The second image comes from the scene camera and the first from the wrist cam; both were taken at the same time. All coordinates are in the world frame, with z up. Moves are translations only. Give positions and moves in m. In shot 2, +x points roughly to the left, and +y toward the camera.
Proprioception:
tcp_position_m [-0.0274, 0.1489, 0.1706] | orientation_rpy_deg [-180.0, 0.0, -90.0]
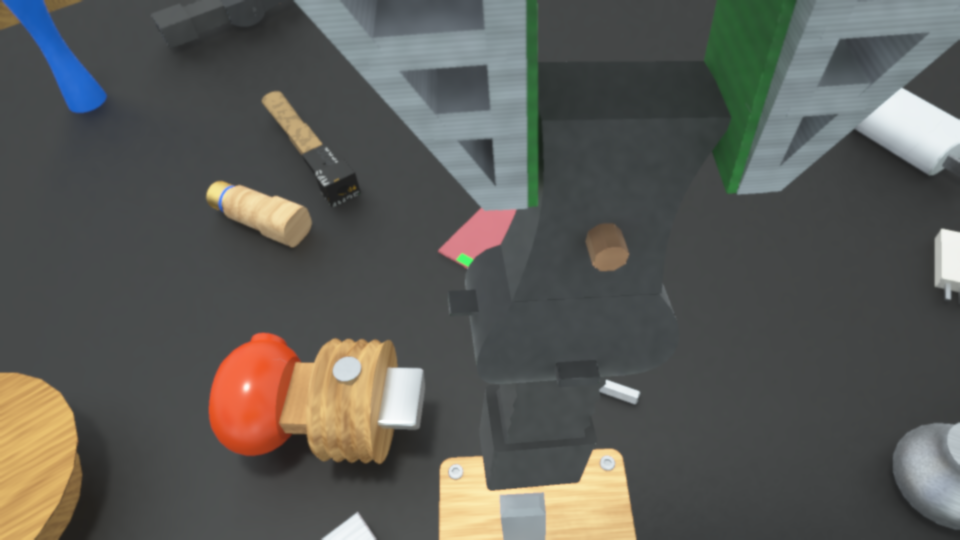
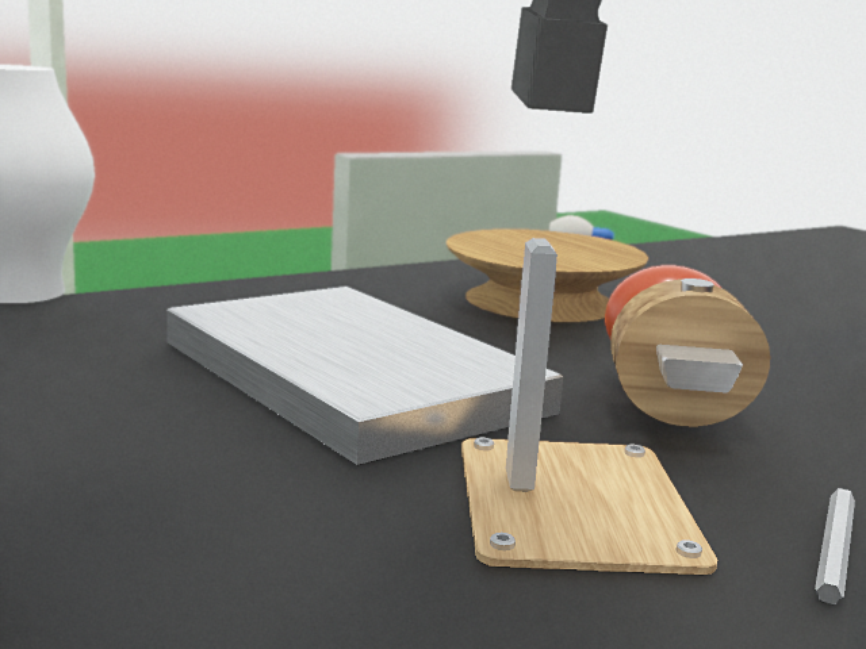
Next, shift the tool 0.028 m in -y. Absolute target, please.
[-0.0274, 0.1209, 0.1706]
